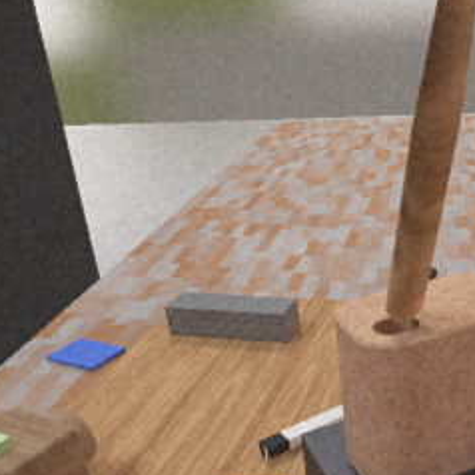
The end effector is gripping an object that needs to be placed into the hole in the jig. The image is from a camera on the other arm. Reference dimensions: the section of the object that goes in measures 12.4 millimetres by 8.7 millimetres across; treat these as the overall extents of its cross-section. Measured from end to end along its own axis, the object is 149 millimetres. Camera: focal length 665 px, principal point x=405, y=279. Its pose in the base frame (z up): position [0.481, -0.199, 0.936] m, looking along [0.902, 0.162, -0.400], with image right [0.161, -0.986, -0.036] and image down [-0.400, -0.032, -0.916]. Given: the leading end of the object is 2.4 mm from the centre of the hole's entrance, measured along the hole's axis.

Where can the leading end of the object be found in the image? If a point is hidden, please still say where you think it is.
x=402, y=315
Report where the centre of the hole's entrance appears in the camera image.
x=395, y=325
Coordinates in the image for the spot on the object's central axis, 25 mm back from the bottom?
x=414, y=249
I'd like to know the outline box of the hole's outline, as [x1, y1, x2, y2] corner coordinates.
[372, 315, 419, 335]
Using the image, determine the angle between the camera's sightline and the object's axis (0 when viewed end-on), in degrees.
44°
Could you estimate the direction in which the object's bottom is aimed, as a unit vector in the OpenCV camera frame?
[-0.12, 0.72, 0.68]
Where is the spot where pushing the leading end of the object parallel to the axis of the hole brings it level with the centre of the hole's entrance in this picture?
x=403, y=323
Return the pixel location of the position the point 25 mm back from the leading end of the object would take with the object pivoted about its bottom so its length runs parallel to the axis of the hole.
x=399, y=232
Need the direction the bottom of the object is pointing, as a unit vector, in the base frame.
[0.31, 0.21, -0.93]
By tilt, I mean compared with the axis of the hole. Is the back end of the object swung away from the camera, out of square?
No
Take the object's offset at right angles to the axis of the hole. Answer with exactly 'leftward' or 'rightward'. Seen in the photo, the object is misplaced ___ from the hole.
rightward
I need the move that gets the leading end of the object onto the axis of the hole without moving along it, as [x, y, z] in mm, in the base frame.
[-1.5, 1.8, 0.0]
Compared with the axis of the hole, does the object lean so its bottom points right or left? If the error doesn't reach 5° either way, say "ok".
left
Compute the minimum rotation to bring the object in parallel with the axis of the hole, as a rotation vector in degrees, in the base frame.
[-12, 18, 0]
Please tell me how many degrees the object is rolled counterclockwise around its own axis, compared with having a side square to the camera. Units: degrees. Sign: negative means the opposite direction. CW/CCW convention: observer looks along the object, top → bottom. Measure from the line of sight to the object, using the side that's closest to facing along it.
-30
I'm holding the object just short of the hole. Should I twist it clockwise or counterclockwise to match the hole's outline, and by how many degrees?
Clockwise, 27 degrees.
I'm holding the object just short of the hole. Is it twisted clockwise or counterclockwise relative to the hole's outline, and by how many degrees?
Counterclockwise, 27 degrees.
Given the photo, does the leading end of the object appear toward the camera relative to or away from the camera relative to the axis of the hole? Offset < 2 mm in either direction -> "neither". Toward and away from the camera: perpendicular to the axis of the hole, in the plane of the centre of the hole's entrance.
neither
